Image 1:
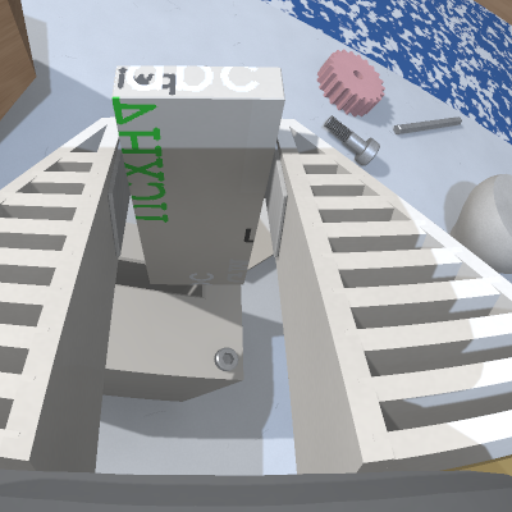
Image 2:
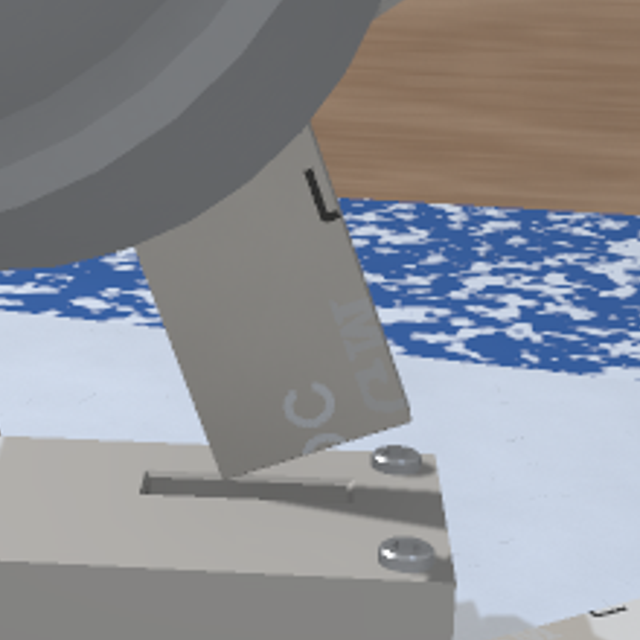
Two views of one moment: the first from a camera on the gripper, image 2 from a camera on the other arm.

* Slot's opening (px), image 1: [159, 277]
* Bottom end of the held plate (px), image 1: [197, 273]
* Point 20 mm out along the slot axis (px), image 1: [183, 250]
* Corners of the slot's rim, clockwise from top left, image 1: [114, 257], [203, 272], [203, 296], [112, 282]
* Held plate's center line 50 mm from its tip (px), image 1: [197, 177]
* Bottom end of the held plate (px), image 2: [316, 443]
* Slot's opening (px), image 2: [247, 486]
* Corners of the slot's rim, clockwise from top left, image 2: [150, 472], [347, 480], [348, 501], [144, 492]
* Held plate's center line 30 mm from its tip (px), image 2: [238, 230]
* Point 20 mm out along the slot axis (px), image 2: [251, 340]
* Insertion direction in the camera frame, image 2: [-0.01, 0.96, 0.28]
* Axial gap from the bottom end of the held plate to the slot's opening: 6.3 mm
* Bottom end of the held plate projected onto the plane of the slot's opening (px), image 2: [314, 489]
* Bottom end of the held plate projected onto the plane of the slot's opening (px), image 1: [189, 281]
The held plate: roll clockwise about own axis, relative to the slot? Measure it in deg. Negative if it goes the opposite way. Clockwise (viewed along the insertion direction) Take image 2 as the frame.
0
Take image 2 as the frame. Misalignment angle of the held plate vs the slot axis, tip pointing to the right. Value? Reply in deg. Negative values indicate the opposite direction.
21
